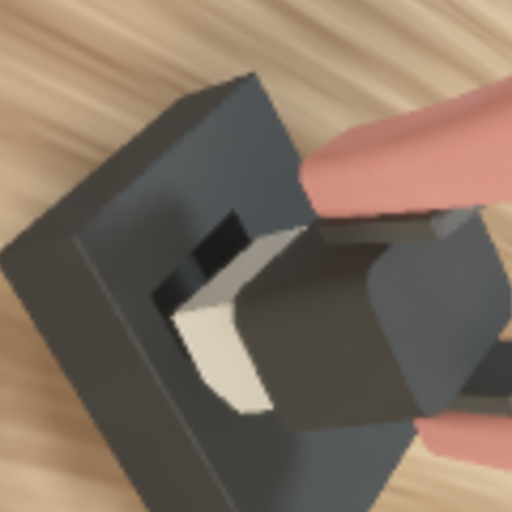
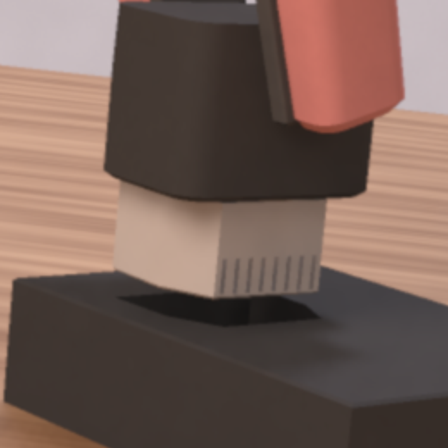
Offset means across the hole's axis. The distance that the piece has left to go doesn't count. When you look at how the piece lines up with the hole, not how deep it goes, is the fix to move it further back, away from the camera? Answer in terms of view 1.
Yes
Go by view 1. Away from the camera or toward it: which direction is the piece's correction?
Away from the camera.
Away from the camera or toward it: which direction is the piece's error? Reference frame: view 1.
Toward the camera.
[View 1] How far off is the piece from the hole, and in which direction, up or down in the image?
3.4 mm down
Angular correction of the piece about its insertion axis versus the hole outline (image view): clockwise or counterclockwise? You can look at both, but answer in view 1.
counterclockwise
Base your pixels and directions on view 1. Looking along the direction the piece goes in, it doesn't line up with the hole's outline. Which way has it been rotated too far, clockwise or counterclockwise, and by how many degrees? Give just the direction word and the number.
clockwise 4
